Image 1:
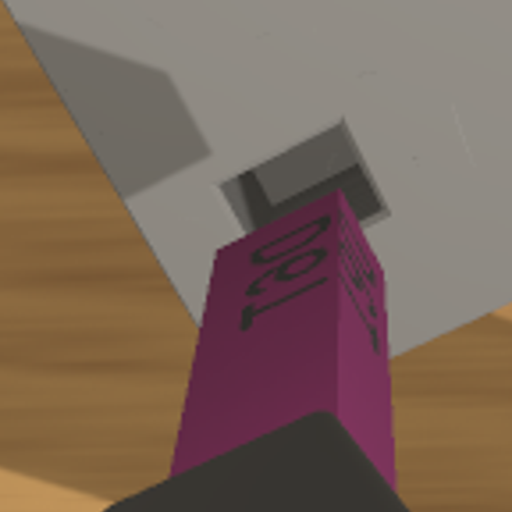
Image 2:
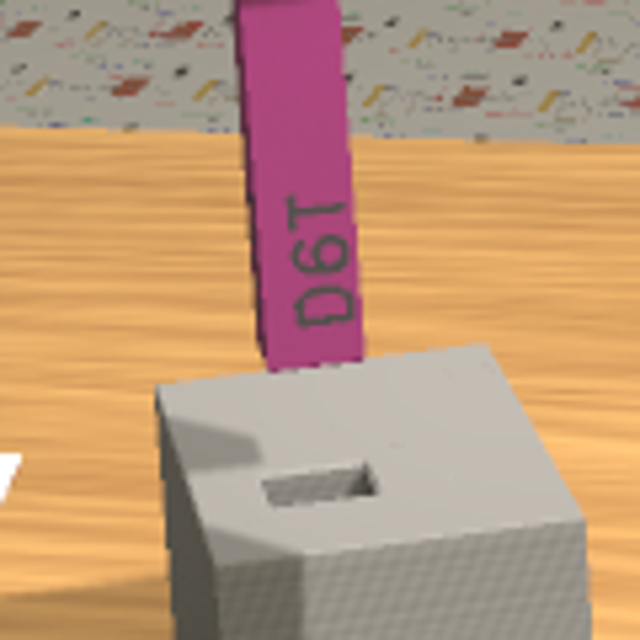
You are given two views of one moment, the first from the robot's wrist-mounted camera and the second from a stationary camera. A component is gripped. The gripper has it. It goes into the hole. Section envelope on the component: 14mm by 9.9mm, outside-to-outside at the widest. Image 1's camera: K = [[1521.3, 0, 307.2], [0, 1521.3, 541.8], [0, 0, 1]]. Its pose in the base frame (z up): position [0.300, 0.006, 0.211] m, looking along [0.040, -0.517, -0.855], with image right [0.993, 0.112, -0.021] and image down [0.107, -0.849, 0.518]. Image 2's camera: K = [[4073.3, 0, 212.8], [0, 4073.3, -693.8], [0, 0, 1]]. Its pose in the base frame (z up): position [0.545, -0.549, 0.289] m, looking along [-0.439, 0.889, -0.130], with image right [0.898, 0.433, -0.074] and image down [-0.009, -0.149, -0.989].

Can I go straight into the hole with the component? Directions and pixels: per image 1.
Yes. It's lined up and straight, so push it straight in.
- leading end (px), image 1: [300, 260]
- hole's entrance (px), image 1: [300, 200]
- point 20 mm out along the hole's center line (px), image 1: [295, 264]
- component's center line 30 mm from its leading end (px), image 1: [291, 388]
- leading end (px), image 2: [311, 354]
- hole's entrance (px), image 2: [317, 483]
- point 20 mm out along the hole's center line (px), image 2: [307, 349]
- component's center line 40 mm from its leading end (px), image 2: [291, 83]
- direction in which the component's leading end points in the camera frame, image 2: [0.08, 0.99, 0.13]
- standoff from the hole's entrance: 1.92 cm
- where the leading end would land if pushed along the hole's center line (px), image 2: [321, 483]
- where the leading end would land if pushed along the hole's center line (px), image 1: [304, 198]
